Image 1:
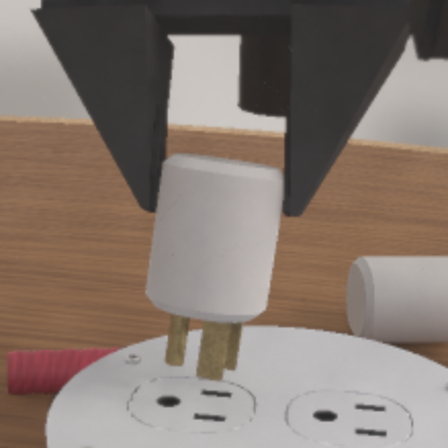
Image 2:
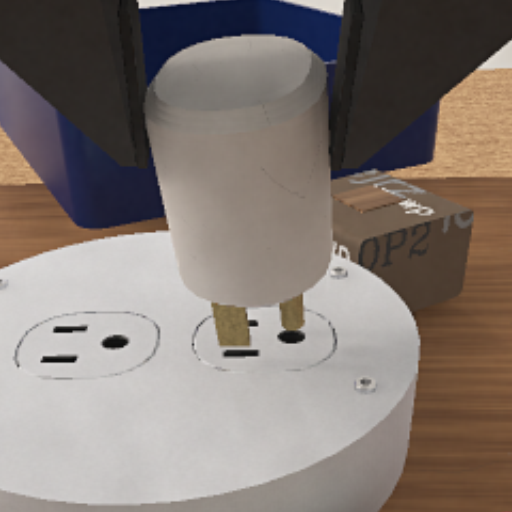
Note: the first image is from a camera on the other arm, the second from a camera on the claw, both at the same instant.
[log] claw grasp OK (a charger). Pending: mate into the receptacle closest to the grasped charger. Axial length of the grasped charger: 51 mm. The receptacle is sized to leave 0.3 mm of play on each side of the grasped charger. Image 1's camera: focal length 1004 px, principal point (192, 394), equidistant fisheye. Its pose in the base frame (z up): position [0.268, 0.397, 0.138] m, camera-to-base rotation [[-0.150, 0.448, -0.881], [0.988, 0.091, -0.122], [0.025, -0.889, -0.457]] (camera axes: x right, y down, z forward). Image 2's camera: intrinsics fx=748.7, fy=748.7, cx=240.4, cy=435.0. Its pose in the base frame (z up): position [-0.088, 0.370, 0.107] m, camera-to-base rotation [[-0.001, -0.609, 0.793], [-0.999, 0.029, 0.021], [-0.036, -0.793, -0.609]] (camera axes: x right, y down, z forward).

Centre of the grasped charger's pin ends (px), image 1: (196, 369)
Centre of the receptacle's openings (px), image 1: (192, 403)
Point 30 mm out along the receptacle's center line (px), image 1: (195, 288)
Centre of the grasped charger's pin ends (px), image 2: (264, 324)
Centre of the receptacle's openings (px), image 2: (264, 337)
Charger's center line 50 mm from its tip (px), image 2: (233, 79)
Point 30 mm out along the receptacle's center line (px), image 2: (261, 201)
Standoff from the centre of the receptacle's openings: 6.4 mm
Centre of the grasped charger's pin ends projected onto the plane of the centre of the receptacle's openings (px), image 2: (265, 351)
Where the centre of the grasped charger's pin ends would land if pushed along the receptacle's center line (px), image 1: (195, 392)
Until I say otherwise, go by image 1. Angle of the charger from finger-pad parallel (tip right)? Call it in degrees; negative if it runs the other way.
-7.5
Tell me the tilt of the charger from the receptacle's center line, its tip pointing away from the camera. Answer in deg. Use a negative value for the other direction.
-11.1
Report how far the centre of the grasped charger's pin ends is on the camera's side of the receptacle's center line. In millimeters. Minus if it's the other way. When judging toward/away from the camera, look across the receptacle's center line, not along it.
-5.8
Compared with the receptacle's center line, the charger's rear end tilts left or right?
Right
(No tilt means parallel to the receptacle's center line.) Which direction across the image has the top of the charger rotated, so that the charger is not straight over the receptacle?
Right
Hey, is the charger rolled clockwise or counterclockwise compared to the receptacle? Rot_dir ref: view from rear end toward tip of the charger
Clockwise
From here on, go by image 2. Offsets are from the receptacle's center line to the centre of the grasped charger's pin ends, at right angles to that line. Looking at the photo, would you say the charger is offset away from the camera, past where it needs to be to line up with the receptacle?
No
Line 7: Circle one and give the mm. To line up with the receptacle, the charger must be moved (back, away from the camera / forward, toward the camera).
Back, away from the camera, 5.8 mm
